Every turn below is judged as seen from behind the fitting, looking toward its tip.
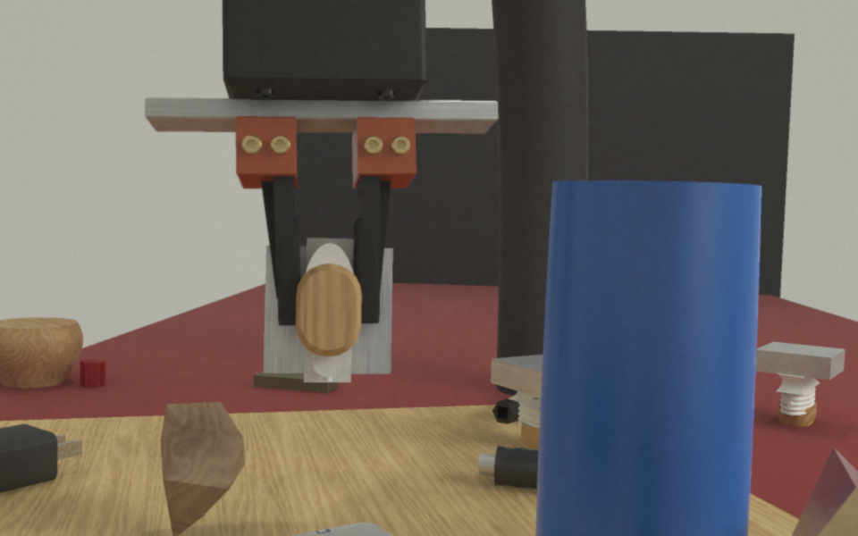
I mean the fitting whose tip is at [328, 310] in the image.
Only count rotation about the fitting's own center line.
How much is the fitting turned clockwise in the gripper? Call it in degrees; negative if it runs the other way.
-2
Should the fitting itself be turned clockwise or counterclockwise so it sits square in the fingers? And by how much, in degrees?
clockwise, 2 deg
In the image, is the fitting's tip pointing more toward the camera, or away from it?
toward
